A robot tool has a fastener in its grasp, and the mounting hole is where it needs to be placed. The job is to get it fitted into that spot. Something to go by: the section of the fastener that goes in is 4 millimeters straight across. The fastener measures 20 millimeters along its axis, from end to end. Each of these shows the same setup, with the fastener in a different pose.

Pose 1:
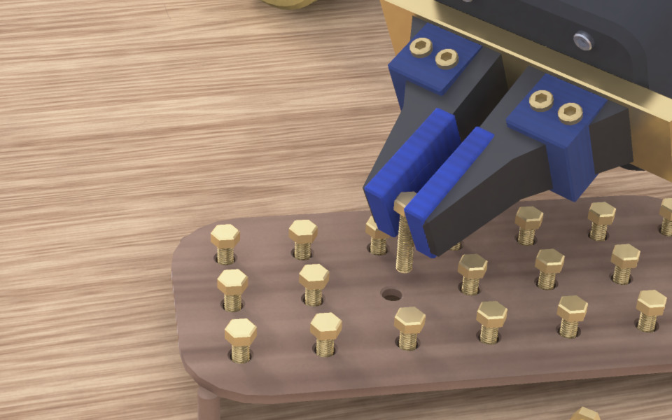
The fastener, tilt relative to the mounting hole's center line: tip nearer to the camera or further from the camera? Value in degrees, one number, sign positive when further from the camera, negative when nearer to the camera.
0
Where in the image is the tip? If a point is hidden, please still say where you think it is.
[403, 268]

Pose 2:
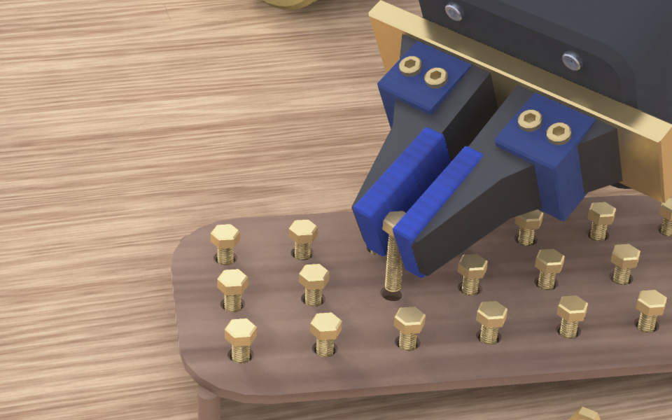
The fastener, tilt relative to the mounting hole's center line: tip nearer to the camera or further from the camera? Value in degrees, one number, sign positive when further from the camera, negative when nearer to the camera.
0
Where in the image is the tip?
[392, 287]

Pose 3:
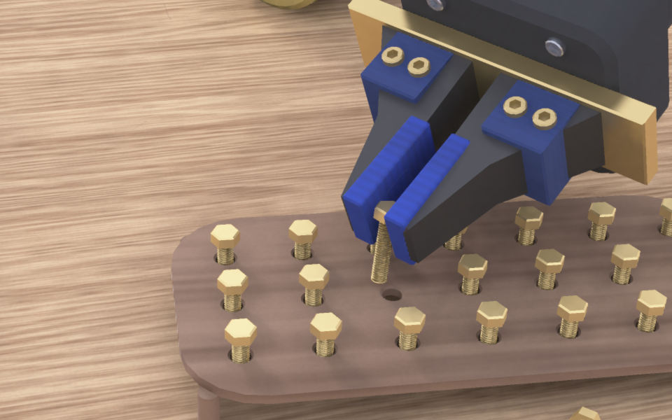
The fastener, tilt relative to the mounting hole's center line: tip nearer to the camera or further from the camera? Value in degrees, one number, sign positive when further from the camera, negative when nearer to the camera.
-6
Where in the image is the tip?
[378, 279]

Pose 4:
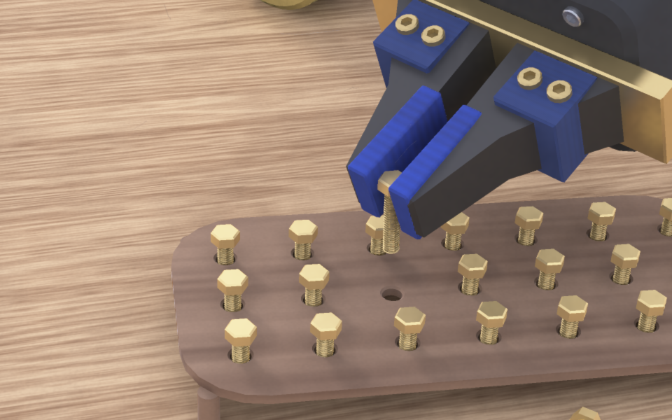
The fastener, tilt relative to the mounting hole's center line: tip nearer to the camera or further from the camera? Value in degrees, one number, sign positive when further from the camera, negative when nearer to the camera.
1
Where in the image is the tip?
[390, 249]

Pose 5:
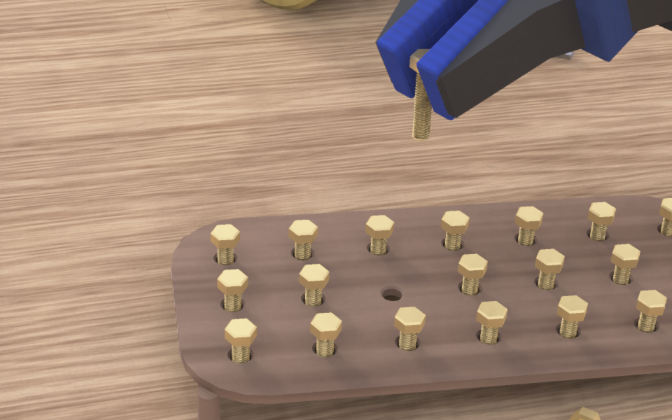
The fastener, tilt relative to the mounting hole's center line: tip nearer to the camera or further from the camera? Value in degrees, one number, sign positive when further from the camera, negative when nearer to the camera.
-1
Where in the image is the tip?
[420, 136]

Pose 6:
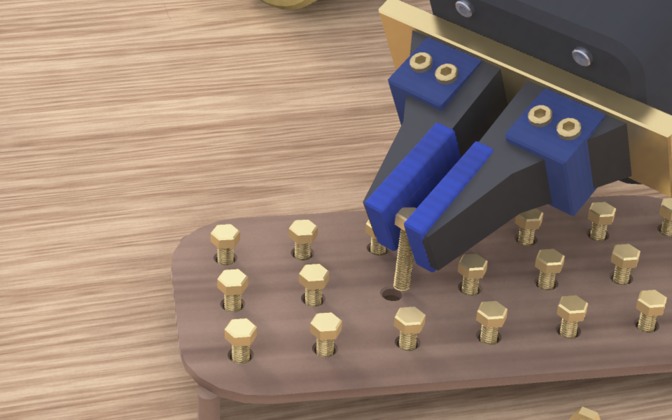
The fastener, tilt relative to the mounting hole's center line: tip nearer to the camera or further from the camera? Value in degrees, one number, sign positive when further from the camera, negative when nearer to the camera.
-6
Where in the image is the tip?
[401, 287]

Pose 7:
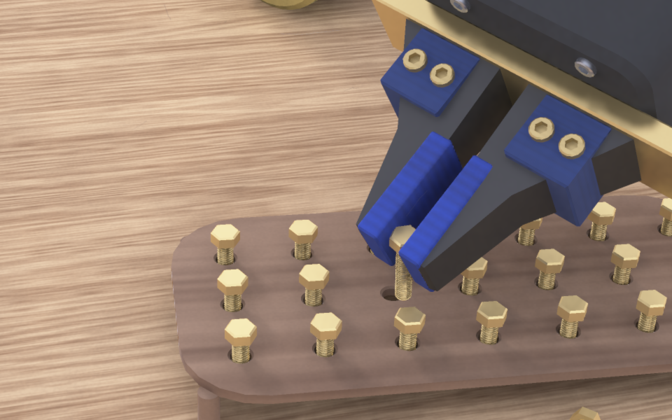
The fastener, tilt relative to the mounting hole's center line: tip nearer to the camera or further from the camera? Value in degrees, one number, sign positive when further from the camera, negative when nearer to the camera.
11
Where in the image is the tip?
[403, 294]

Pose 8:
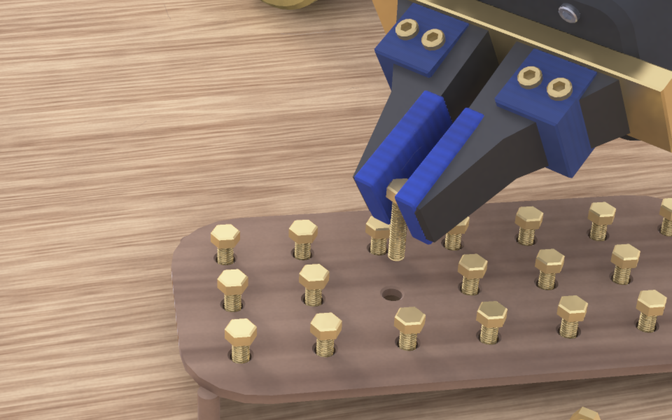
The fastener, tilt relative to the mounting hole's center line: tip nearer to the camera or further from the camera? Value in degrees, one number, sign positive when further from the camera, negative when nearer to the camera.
1
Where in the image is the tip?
[396, 256]
